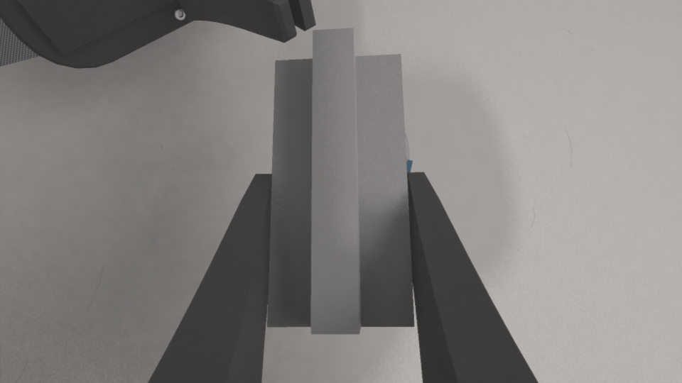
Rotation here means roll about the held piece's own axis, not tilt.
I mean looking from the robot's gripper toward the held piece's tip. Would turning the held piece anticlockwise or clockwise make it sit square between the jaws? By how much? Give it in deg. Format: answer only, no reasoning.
4.4° clockwise

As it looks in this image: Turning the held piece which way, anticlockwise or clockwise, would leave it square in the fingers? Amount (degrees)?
4.4° clockwise

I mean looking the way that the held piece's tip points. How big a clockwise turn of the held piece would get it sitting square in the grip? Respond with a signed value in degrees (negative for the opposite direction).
4.4

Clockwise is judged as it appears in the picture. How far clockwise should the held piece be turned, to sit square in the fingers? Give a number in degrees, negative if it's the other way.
4.4
